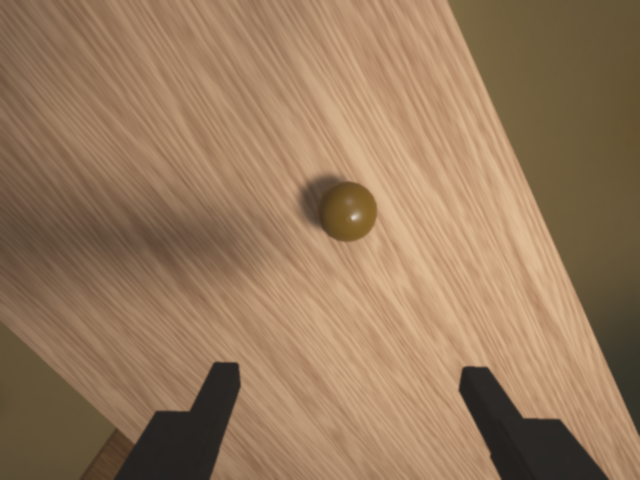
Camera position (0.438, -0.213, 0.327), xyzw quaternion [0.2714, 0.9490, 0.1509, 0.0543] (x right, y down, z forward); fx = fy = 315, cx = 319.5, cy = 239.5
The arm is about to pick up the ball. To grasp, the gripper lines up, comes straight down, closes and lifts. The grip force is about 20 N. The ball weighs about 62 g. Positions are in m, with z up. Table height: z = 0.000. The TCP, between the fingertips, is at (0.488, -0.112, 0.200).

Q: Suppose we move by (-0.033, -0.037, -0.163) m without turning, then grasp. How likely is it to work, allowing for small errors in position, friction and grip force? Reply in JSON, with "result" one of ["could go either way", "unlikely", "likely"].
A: {"result": "could go either way"}
